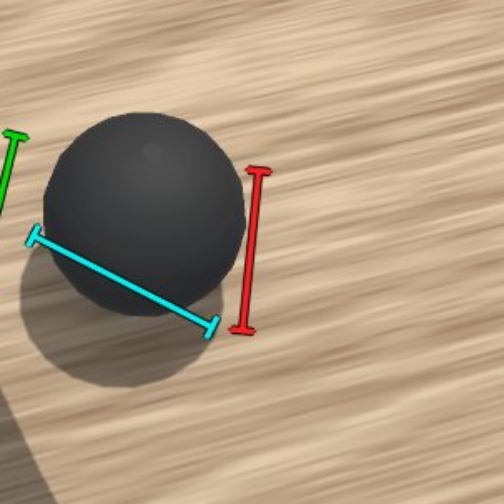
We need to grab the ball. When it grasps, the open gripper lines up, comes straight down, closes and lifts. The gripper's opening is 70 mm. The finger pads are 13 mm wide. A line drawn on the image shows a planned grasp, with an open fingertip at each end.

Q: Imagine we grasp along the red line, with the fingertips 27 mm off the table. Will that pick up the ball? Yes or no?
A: No
